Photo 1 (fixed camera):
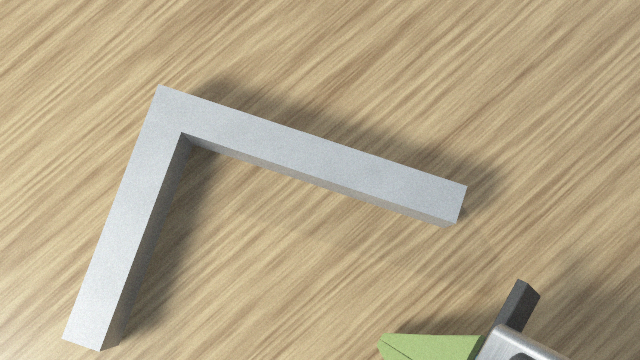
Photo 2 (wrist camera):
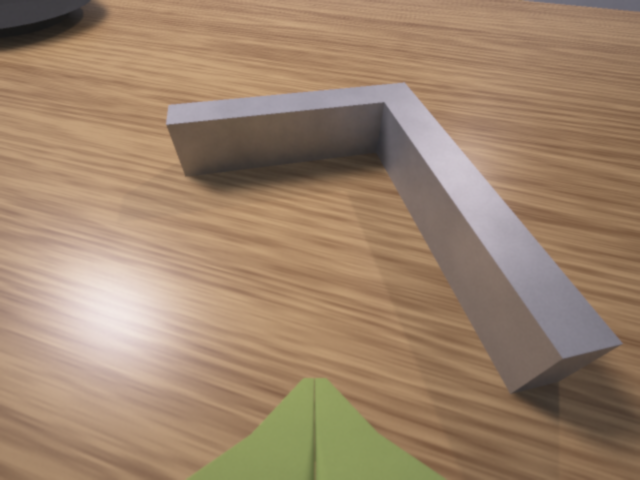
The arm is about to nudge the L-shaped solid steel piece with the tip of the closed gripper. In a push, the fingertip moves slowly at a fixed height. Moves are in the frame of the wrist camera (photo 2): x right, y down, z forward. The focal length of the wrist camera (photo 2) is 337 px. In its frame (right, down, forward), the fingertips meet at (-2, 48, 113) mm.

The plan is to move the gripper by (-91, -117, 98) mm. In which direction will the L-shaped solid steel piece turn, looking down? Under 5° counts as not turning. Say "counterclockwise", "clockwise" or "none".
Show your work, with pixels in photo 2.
The push goes from (314, 382) to (171, 129).
In photo 2, it goes mostly up.
The center of mass is at (368, 167). Projected to the push's height, it's at (367, 176).
The push's line passes left of the center of mass.
Pushing up, left of the center of mass, turns it clockwise.
Answer: clockwise

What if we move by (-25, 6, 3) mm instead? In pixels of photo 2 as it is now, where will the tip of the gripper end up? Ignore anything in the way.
(242, 397)
